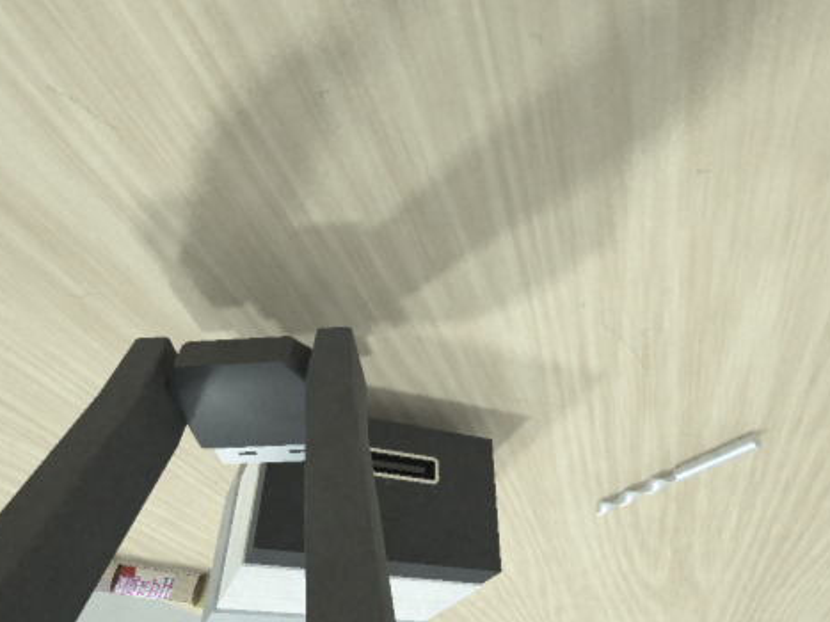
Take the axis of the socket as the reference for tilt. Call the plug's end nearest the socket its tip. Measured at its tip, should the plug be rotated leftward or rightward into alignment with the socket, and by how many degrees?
Leftward, 28°
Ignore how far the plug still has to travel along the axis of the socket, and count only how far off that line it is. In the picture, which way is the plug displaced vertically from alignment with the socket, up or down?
Down
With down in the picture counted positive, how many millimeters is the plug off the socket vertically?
7.7 mm
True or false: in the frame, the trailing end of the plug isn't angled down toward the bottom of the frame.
True
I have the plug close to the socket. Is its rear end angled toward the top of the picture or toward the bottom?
Top
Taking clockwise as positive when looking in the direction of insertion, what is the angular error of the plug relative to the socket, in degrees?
3°
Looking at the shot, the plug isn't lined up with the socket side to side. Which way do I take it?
Right
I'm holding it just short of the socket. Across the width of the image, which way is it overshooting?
To the left.
